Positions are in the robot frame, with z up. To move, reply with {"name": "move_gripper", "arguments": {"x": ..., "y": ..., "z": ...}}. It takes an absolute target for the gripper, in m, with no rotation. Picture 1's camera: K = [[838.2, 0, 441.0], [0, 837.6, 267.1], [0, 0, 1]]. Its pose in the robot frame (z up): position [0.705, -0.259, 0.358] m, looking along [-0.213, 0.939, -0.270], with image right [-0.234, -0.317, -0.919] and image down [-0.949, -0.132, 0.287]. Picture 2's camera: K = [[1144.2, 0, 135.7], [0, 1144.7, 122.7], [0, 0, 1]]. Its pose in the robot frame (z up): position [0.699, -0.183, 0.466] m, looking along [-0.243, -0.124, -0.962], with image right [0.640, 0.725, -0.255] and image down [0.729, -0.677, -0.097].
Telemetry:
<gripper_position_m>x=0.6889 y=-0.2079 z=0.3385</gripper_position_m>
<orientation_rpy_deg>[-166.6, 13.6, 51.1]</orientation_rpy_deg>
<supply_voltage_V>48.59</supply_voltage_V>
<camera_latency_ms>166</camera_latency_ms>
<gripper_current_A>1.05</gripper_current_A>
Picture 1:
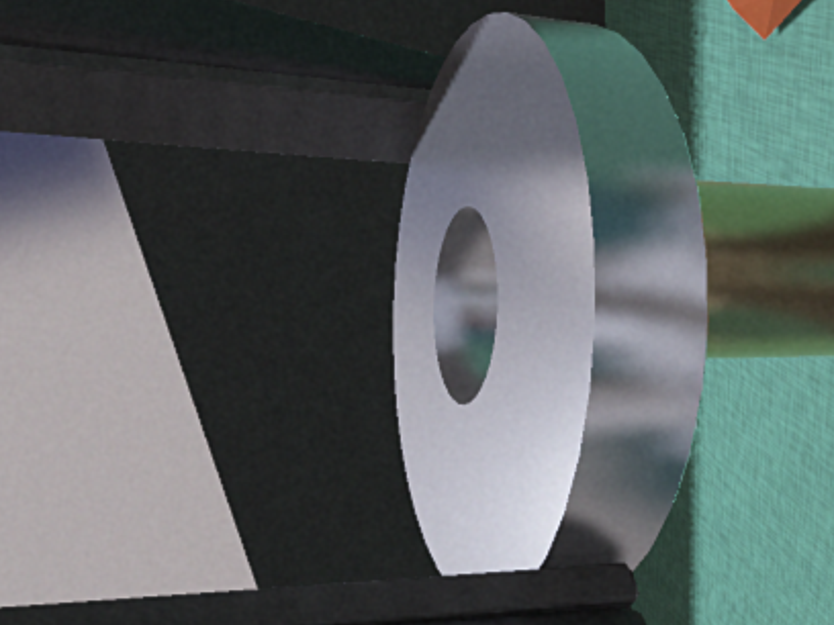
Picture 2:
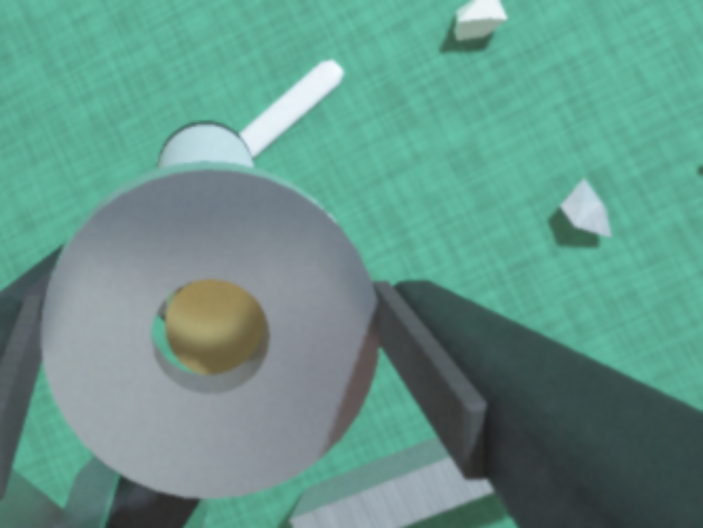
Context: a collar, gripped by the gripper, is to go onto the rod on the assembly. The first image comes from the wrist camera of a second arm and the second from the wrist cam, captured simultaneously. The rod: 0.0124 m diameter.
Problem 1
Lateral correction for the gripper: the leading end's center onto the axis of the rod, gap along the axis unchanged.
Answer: {"name": "move_gripper", "arguments": {"x": 0.6916, "y": -0.2089, "z": 0.3376}}
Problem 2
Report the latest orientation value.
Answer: [-166.6, 13.6, 51.1]
